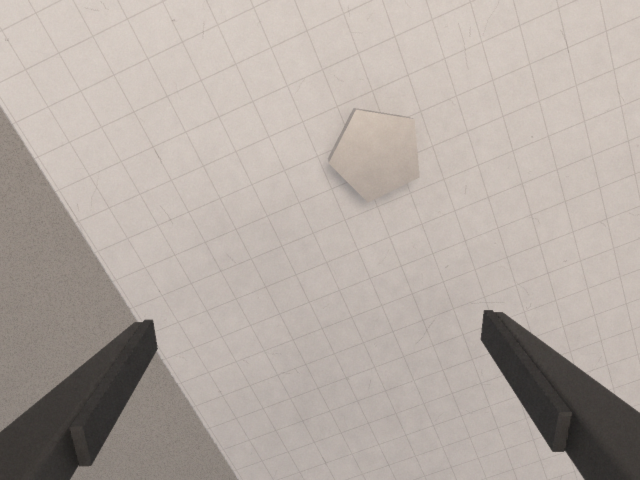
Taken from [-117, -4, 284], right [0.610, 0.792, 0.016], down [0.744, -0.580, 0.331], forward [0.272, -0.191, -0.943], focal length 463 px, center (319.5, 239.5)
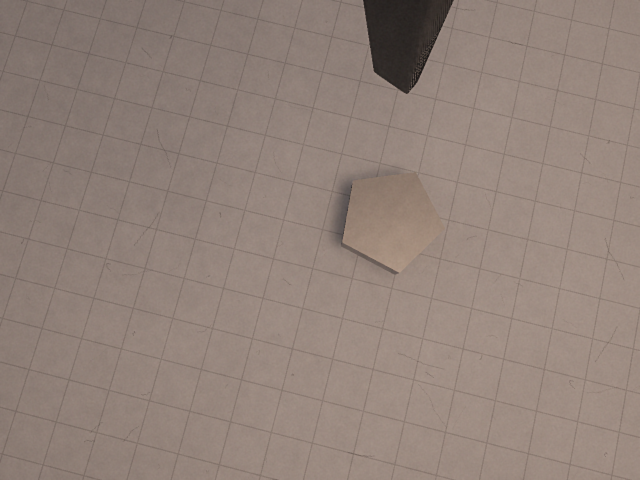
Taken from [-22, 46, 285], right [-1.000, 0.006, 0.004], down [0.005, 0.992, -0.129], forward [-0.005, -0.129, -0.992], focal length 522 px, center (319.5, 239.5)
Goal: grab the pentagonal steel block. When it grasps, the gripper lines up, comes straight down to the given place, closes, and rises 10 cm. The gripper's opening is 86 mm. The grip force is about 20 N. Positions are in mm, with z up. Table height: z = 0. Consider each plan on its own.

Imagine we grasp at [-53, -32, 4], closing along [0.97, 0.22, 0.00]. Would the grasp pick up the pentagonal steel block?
No

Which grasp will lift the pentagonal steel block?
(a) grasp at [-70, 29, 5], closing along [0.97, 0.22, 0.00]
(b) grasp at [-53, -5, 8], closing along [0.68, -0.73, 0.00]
(b)

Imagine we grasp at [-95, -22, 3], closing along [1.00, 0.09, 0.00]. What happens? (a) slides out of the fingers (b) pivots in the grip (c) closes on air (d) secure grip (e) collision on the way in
e

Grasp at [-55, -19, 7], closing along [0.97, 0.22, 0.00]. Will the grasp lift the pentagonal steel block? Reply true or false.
true

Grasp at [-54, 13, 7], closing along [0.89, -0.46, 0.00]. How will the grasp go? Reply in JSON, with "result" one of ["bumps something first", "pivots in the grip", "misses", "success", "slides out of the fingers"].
{"result": "success"}

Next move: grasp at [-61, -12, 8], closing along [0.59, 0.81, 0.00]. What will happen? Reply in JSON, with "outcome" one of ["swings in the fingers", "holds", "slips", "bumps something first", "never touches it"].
{"outcome": "holds"}

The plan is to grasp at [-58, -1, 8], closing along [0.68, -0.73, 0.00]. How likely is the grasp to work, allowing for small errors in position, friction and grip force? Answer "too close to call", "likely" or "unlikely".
likely

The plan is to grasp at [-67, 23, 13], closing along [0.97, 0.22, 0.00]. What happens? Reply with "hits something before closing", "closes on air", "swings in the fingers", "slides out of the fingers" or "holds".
slides out of the fingers

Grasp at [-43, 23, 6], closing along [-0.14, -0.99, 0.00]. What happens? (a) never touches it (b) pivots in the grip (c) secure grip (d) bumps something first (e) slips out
d

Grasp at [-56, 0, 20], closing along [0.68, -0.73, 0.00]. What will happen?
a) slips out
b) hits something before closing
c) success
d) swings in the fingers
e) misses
e
